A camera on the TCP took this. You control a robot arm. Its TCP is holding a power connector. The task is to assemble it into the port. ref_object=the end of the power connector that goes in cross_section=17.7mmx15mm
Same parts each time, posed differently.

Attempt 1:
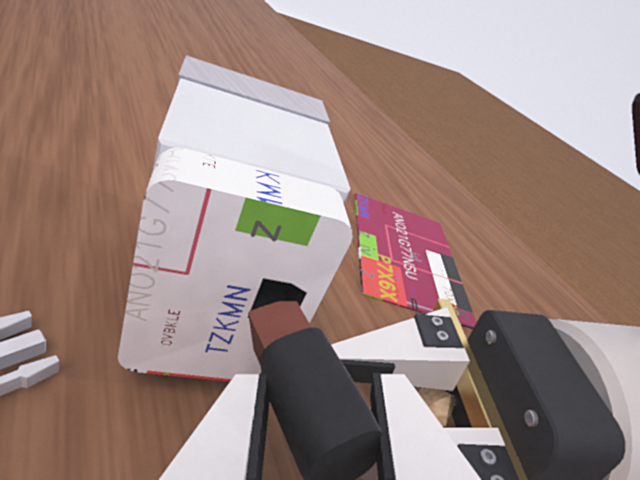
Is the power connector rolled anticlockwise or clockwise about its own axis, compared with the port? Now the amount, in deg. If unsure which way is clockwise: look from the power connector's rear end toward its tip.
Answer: 21° anticlockwise
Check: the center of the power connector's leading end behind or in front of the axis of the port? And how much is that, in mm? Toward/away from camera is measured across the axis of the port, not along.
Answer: 0.4 mm in front
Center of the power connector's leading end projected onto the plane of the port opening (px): [272, 301]
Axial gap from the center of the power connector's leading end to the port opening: 8.7 mm

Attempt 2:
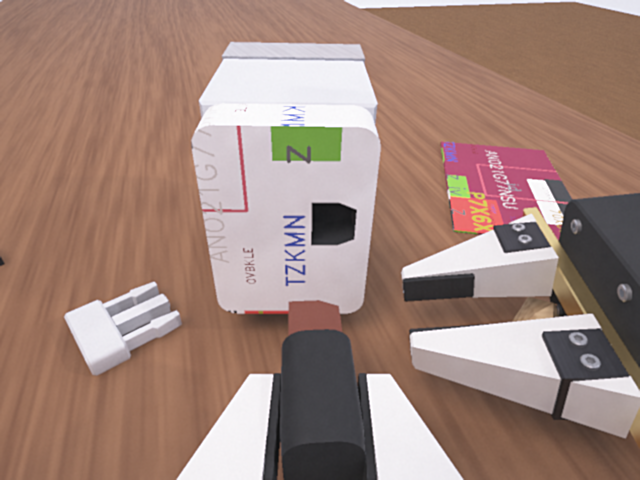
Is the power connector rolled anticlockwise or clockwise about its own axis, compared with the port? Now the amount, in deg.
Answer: 1° anticlockwise
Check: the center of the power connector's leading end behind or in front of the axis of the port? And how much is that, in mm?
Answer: 14.6 mm behind
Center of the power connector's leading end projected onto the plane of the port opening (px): [313, 258]
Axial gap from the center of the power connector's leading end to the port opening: 30.4 mm

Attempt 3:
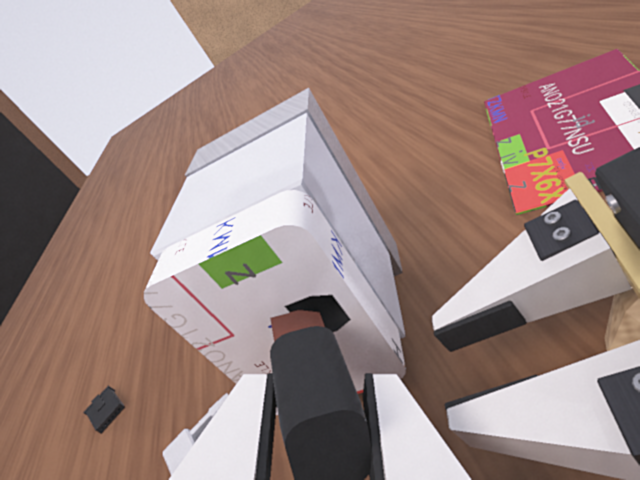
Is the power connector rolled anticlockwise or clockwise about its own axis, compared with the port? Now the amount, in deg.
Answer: 20° clockwise
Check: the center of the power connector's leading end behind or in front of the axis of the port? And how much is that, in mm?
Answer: 5.4 mm behind
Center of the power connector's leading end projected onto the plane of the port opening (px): [299, 326]
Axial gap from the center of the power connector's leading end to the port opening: 3.2 mm

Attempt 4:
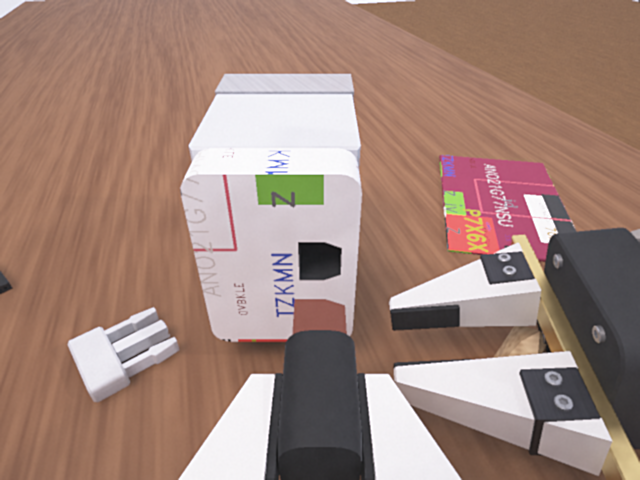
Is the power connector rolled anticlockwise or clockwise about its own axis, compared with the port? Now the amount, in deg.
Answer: 0°
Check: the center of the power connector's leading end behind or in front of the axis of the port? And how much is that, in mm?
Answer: 0.0 mm
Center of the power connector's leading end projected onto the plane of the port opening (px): [320, 261]
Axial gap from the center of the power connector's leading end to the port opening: 26.9 mm

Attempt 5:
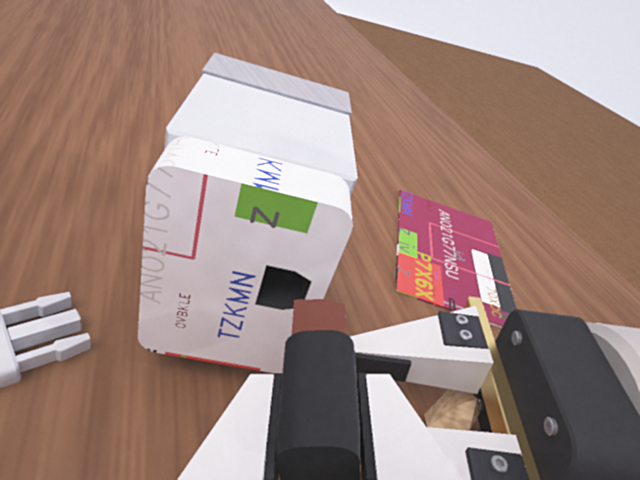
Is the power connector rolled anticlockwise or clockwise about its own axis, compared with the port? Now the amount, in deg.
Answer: 19° anticlockwise
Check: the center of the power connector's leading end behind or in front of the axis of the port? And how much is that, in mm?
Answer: 2.2 mm behind
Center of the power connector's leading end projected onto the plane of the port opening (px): [321, 296]
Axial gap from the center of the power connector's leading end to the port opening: 9.5 mm

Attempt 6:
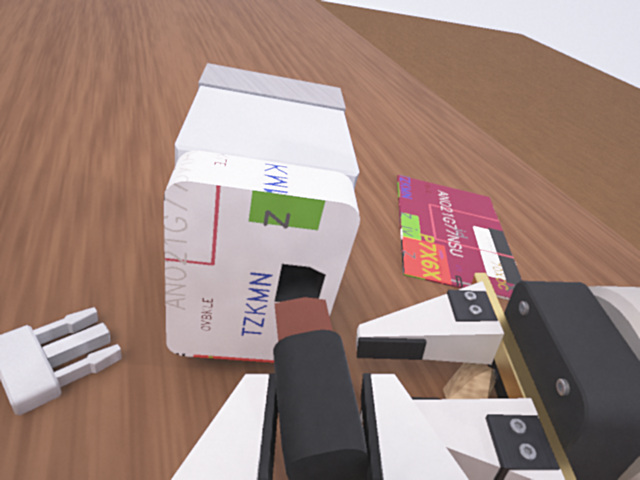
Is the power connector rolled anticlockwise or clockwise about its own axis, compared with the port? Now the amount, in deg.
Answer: 18° anticlockwise
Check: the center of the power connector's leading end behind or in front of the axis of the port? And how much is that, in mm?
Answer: 3.1 mm in front
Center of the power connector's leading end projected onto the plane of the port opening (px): [301, 278]
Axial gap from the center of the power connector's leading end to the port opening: 16.6 mm

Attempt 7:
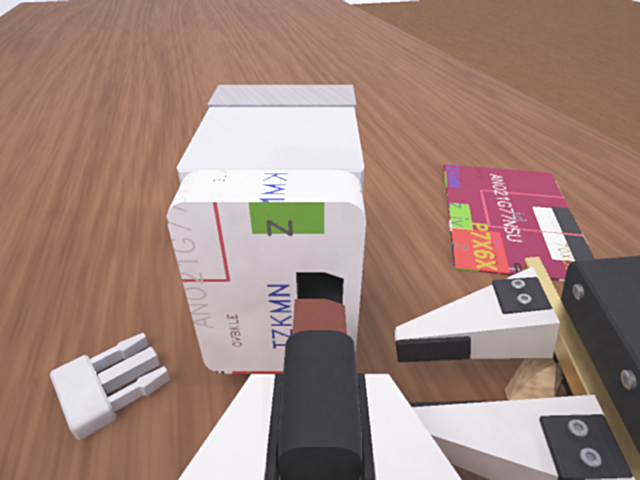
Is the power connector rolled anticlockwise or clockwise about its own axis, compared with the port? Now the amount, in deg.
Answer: 0°
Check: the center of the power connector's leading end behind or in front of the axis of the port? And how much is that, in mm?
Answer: 0.0 mm
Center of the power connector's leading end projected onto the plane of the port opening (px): [319, 292]
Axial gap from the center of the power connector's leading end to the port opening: 11.3 mm

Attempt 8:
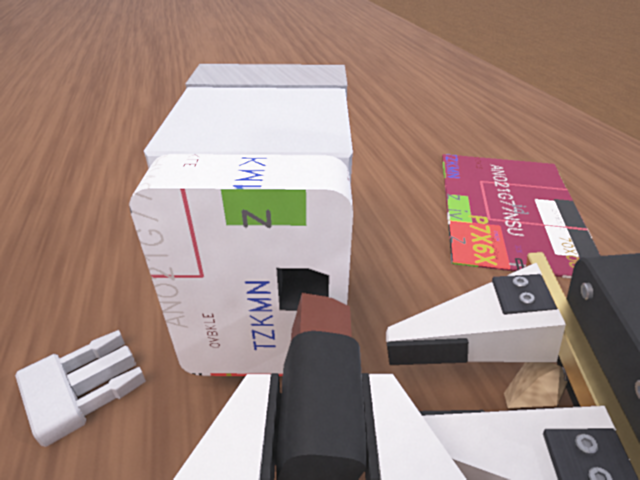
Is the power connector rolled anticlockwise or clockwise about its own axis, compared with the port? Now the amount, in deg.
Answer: 12° clockwise
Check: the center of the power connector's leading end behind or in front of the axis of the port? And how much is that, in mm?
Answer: 7.7 mm behind
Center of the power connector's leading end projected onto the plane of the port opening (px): [320, 308]
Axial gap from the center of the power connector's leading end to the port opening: 2.8 mm
